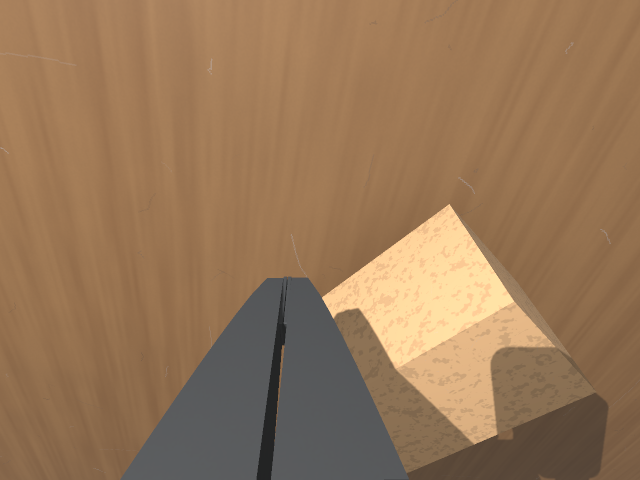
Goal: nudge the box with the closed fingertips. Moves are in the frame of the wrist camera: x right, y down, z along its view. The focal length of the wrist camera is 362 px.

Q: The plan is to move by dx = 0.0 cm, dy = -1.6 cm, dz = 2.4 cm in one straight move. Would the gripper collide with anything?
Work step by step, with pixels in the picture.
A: Path of the gripper's tip: [288, 287] to [293, 237]
Height above the table: 4.3 cm to 1.4 cm
Nothing is in the way.
Answer: No
